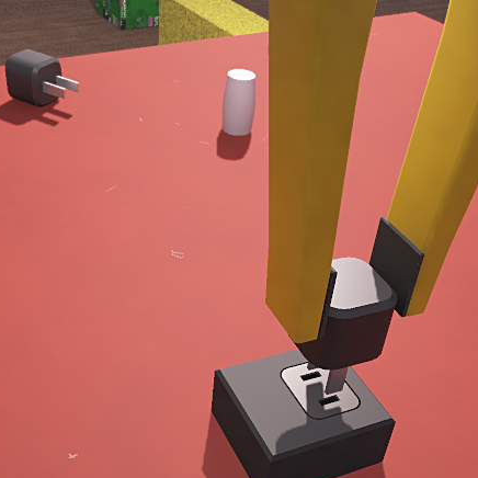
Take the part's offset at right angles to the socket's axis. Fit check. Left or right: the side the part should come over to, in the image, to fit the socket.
Left
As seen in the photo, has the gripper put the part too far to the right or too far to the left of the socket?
It has put it too far to the right.
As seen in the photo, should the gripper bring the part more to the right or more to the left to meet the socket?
It should bring it more to the left.
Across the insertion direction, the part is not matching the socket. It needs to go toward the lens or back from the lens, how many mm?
Toward the lens, 0.9 mm.
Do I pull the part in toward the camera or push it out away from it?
Pull it in toward the camera, 0.9 mm.
